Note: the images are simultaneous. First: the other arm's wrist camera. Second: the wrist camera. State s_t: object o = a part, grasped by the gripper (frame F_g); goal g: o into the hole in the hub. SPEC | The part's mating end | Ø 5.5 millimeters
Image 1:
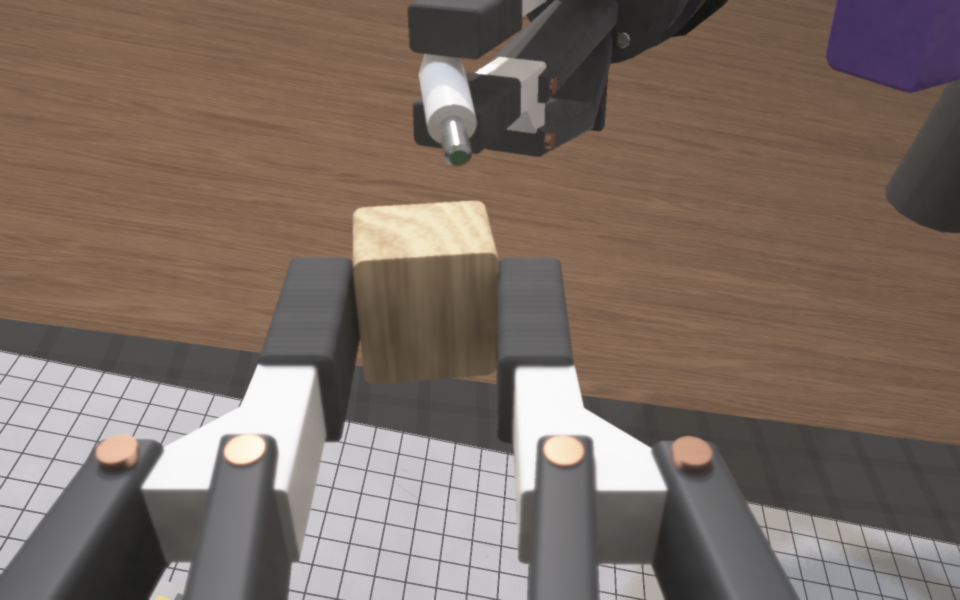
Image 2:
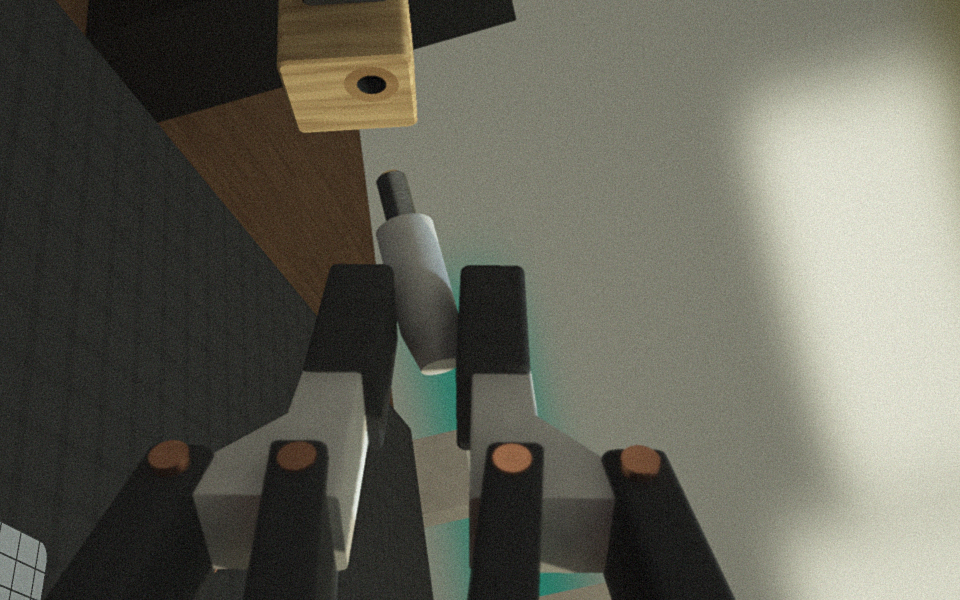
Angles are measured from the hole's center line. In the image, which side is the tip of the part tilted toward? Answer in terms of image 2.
Left
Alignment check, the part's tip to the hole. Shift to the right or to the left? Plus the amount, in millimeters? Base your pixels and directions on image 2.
2.9 mm left
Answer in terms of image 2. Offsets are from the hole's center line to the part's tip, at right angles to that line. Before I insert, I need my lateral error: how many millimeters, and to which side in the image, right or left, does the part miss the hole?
2.9 mm, right
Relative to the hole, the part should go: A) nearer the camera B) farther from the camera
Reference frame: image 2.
B
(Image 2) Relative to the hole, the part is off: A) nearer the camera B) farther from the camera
A
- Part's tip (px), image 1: (458, 158)
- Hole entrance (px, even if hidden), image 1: (441, 241)
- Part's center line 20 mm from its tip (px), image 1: (447, 99)
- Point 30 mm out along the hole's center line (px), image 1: (428, 162)
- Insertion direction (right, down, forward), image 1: [0.12, 0.59, -0.80]
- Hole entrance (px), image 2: (371, 84)
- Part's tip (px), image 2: (390, 175)
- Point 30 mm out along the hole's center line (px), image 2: (375, 218)
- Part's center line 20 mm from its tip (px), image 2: (416, 274)
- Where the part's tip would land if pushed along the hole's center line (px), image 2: (385, 64)
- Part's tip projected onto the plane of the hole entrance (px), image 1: (473, 223)
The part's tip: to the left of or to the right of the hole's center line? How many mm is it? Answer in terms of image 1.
6.0 mm right
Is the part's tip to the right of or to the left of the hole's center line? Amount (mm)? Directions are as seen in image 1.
6.0 mm right
